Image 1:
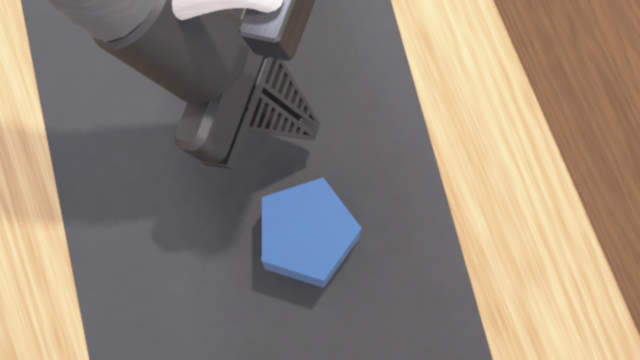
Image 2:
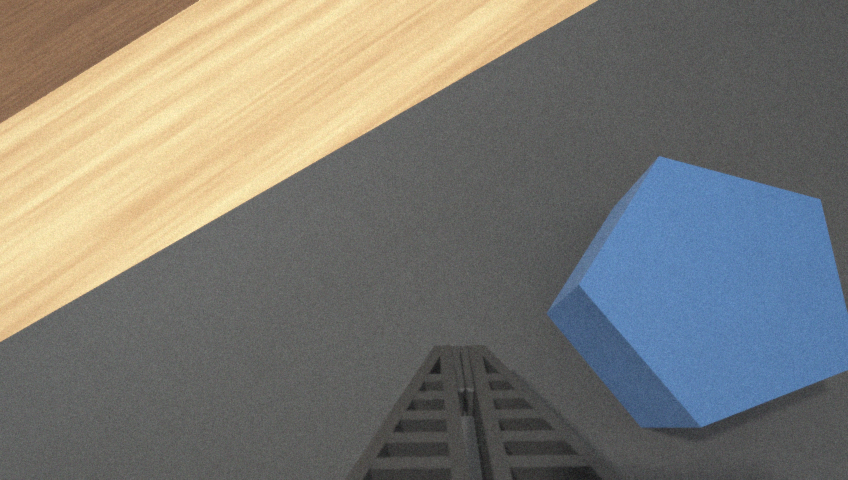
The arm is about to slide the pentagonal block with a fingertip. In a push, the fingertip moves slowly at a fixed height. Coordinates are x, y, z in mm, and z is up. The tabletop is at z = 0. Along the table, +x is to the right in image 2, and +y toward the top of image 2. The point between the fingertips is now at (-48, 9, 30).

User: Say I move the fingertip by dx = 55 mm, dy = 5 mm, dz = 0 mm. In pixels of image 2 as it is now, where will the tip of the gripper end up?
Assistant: (690, 335)

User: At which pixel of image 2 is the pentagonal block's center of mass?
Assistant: (689, 297)

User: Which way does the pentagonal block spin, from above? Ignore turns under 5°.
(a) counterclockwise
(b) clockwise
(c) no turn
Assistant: a

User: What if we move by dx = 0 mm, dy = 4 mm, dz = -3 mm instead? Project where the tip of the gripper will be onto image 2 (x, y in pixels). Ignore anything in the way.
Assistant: (458, 343)

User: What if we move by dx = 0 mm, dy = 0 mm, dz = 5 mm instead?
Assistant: (460, 355)

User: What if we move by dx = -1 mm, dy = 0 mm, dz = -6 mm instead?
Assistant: (453, 360)

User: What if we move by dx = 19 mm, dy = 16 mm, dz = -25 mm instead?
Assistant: (518, 310)

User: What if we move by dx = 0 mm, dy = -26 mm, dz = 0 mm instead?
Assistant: (461, 479)

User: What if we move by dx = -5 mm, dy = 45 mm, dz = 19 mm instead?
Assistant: (439, 144)

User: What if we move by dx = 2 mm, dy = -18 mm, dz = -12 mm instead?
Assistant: (465, 437)
